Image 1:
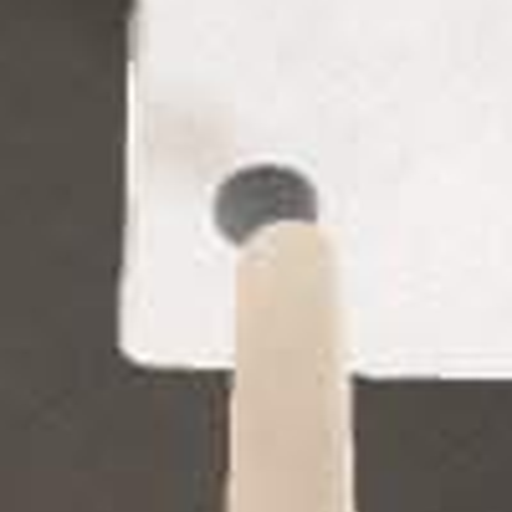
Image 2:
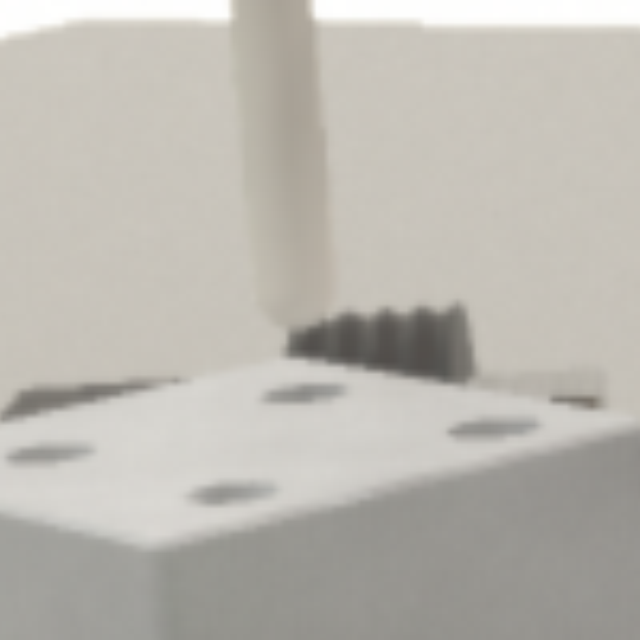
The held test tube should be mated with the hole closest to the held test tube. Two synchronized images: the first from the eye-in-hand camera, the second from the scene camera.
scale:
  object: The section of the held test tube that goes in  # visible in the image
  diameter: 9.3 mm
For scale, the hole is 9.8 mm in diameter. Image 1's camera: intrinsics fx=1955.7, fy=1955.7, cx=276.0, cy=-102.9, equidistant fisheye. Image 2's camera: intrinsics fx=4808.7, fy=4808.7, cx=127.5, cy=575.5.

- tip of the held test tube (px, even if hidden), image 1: (290, 241)
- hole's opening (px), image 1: (266, 209)
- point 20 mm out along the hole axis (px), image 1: (276, 349)
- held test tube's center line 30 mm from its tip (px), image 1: (291, 490)
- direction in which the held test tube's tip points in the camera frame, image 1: [0.00, -0.48, 0.88]
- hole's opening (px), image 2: (304, 393)
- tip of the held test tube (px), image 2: (298, 329)
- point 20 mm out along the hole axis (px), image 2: (287, 213)
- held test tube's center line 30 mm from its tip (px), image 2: (275, 53)
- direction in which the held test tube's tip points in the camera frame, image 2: [0.09, 0.98, 0.17]
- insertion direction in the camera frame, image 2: [0.10, 0.97, 0.23]
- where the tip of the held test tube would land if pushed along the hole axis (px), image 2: (304, 398)
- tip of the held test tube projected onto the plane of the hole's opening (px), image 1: (285, 190)
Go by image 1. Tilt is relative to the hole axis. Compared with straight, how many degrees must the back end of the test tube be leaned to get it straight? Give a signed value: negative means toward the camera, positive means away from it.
-2°
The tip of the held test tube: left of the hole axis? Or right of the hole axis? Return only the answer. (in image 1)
right
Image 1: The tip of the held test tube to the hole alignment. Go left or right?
left
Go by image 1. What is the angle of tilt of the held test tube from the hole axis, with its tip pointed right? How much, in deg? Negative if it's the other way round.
+3
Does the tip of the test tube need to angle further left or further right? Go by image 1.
Further left
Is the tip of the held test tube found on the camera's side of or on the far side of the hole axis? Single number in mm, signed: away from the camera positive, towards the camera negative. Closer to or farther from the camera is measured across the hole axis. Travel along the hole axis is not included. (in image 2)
-2.7
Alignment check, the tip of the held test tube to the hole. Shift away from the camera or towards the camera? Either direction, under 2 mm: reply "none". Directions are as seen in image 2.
away
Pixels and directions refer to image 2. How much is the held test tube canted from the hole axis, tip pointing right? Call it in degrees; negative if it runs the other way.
0
